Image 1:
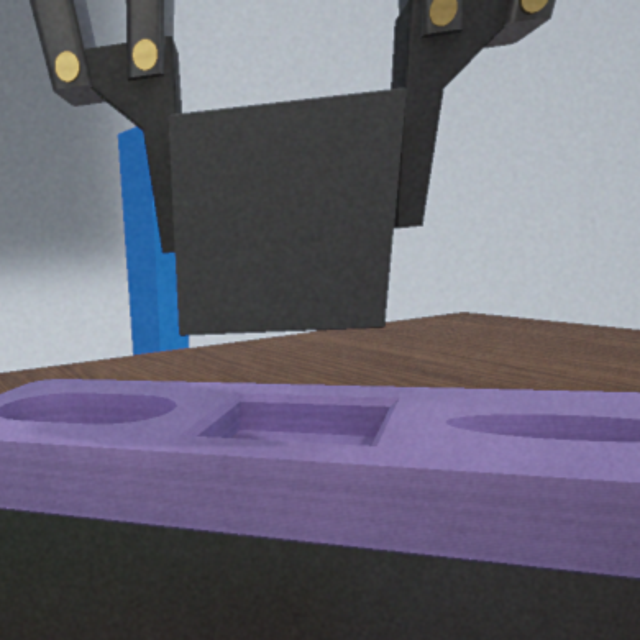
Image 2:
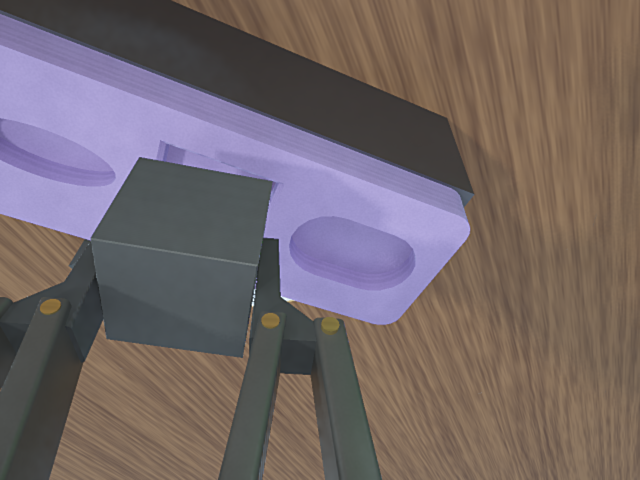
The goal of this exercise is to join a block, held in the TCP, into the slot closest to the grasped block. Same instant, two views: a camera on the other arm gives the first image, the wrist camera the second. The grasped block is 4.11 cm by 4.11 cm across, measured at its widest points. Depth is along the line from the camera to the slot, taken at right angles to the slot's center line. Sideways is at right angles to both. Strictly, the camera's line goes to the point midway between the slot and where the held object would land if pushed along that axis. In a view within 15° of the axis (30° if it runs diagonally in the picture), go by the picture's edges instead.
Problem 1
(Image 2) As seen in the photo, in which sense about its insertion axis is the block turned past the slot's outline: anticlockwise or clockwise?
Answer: anticlockwise
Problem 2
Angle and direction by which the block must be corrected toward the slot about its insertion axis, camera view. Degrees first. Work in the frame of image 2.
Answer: 11° clockwise
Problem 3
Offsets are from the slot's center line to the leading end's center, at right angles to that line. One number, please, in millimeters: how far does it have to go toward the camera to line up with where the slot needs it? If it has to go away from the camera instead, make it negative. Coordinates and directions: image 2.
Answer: -18 mm
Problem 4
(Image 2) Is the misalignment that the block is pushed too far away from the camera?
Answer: No
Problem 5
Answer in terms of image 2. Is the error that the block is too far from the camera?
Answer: No
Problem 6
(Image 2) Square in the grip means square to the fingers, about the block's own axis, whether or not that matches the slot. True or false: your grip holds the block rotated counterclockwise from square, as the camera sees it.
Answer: False
